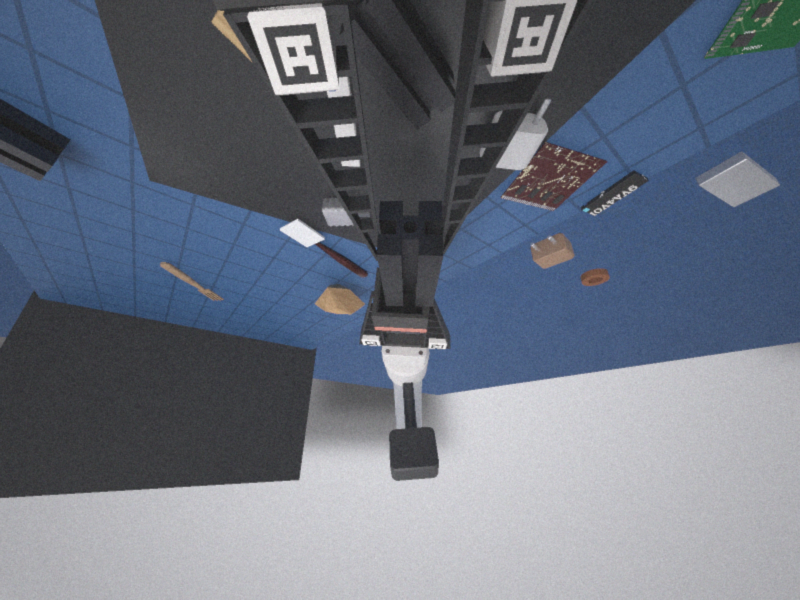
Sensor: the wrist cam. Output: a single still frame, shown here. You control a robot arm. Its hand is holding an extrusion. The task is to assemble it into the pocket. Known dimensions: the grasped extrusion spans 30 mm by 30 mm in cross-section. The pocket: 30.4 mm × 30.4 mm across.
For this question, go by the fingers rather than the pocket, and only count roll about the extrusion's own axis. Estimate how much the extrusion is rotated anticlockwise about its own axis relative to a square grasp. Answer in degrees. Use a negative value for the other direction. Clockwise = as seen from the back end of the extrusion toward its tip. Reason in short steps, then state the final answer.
Across its tip, its midline runs from (387, 285) to (432, 285)
Square in the fingers, that would run from (387, 287) to (431, 282)
So it's rolled about 8° clockwise
Answer: -8

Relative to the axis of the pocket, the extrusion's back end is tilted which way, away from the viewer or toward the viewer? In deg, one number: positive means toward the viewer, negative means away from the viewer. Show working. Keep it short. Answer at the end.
If it were straight, the extrusion would be seen about 28° from end-on
It's seen about 24° from end-on
Its back end leans 28 - 24 = 4° toward the viewer, so its tip points away from the viewer
Answer: +4

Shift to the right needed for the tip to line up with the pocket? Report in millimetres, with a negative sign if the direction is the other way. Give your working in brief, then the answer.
Tip at (409, 285), pocket at (401, 291)
Gap along the axis ≈ 9.9 mm
Pushed straight in, it lands at (409, 292)
Its miss has a component of 8.0 px to the right
Scale that way ≈ 1.43 px/mm
Offset = 8.0 / 1.43 = 5.6 mm
Answer: -5.6

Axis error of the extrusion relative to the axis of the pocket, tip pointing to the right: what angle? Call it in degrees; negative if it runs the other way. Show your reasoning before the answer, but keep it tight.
Tip at (409, 285)
50 mm back along its center line: (410, 246)
If it were straight, that would be at (410, 240)
The difference has a component of 0.0 px to the right
At about 1.92 px/mm, that's 0.0 / 1.92 = 0.0 mm
Its back end leans asin(0.0 / 50) = 0° that way
Answer: 0
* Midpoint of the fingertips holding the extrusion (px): (410, 253)
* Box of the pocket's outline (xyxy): [377, 272, 423, 312]
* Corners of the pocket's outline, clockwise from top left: (381, 272), (423, 274), (422, 312), (377, 310)
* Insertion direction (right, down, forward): [0.02, 0.43, 0.90]
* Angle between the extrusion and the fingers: 7 degrees
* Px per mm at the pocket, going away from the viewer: 1.3
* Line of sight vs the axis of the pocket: 27 degrees
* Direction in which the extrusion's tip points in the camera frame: [0.02, 0.36, 0.93]
